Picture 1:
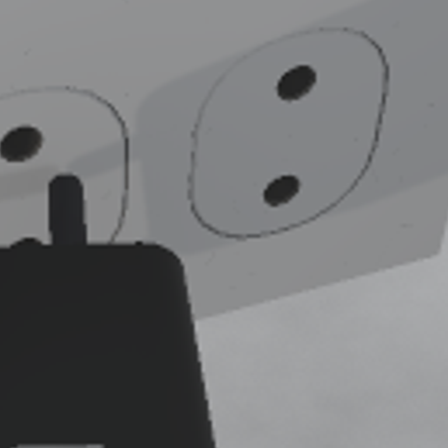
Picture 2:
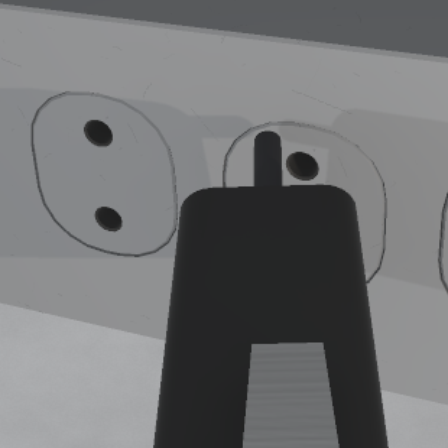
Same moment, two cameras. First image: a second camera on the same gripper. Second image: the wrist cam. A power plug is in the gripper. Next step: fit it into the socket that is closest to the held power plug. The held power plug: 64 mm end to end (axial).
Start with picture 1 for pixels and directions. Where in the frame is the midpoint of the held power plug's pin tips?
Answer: [66, 242]
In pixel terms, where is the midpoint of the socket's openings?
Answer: [22, 201]
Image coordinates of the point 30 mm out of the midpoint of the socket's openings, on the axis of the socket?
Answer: [107, 384]
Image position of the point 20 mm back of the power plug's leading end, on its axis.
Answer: [72, 357]
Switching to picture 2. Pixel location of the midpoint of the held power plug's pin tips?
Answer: [269, 184]
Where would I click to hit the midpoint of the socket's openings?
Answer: [302, 212]
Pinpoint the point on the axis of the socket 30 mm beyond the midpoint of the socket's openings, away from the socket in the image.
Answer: [247, 340]
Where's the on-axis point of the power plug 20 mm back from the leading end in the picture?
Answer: [270, 275]
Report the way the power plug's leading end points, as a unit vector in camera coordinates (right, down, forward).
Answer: [0.00, -0.49, 0.87]
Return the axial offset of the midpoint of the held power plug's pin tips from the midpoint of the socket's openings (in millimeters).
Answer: 3 mm
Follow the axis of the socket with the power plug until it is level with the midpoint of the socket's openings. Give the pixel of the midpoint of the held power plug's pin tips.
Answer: [273, 176]
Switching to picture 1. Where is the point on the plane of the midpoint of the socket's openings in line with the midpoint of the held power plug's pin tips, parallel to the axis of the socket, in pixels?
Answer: [60, 229]
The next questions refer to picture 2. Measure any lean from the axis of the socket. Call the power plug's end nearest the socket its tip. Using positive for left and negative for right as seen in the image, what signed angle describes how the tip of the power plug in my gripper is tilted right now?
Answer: 18°
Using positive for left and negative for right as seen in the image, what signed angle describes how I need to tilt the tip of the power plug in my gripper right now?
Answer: -18°
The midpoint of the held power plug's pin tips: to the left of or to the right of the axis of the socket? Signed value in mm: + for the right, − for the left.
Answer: -7
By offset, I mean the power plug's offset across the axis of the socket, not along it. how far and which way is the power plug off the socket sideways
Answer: 7 mm left
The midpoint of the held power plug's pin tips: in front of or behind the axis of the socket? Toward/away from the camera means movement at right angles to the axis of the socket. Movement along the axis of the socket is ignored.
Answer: in front
